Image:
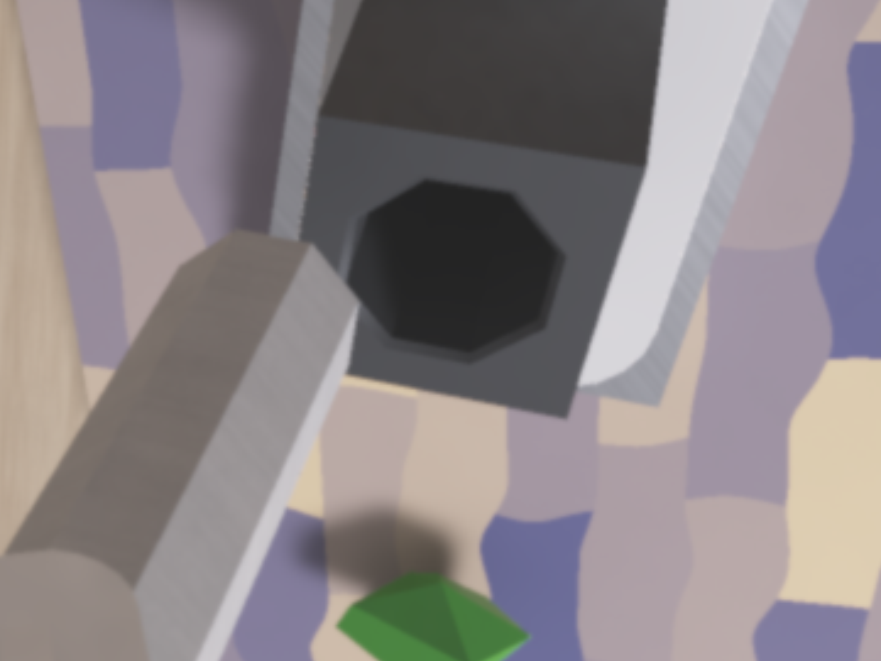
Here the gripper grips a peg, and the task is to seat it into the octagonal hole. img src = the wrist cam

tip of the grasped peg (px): [263, 315]
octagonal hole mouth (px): [447, 273]
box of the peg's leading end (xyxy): [174, 231, 356, 394]
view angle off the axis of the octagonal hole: 34°
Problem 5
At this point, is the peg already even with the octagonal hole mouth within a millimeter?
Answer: no
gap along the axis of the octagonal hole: 19 mm
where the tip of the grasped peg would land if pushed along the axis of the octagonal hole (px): [303, 207]
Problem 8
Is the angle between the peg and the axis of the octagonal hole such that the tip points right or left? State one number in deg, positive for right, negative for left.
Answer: 4
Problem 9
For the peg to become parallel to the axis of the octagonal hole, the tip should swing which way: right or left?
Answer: left
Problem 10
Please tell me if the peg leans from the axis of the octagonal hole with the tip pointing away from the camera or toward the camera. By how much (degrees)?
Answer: away, 4°
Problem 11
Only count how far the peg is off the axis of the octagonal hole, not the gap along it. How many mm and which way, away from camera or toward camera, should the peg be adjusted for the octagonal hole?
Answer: 3 mm away from the camera.
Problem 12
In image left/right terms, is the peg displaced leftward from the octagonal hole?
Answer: Yes
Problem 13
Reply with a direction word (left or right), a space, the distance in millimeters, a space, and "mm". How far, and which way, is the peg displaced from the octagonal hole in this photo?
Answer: left 16 mm
